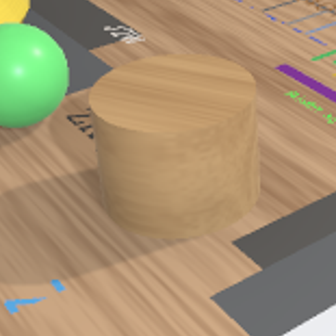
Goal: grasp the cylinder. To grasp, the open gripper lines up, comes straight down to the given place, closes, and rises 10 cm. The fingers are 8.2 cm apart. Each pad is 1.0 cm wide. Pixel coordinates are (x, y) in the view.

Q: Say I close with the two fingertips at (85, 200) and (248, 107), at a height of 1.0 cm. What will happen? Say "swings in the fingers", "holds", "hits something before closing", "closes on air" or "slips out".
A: holds
